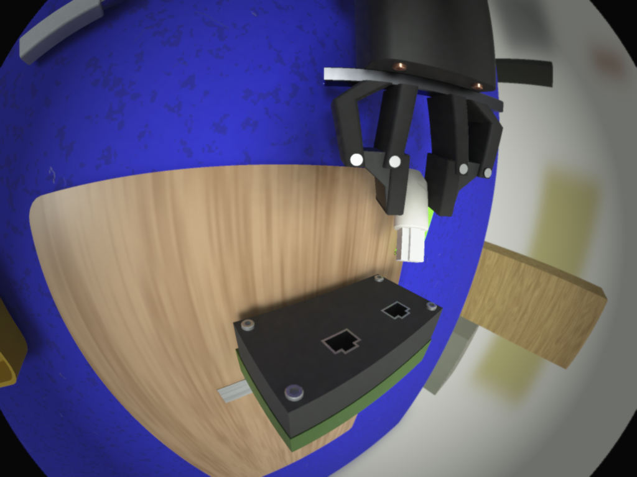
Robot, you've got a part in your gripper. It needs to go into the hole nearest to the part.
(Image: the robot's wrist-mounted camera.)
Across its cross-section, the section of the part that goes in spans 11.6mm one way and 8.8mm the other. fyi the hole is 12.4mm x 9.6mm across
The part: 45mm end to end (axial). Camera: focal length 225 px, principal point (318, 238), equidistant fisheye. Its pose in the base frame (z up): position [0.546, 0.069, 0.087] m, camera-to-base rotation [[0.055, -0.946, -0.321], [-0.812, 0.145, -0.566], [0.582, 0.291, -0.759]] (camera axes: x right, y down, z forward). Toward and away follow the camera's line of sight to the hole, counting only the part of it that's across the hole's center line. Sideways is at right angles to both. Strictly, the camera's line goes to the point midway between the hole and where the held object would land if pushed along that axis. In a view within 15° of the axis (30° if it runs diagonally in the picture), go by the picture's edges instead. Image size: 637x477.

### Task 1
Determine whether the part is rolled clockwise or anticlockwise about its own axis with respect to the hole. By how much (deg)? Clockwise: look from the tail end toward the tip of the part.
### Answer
Clockwise, 36 degrees
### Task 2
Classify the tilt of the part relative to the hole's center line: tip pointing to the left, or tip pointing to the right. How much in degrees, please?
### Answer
Right, 9 degrees
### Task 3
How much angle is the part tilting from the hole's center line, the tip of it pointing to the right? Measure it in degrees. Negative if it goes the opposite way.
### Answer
9
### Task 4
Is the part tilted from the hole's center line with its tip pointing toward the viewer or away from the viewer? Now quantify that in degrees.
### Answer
Toward, 26 degrees
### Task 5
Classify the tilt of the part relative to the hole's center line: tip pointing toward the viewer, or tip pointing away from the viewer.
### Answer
Toward
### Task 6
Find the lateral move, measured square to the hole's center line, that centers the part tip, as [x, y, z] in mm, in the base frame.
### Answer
[0.0, 0.6, -0.6]
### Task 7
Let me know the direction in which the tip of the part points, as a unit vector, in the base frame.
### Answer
[-0.89, 0.31, 0.34]
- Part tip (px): (409, 261)
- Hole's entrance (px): (395, 309)
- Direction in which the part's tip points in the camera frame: [-0.10, 0.98, -0.15]
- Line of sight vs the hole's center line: 56 degrees
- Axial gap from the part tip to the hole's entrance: 2.8 cm
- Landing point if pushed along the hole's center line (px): (397, 309)
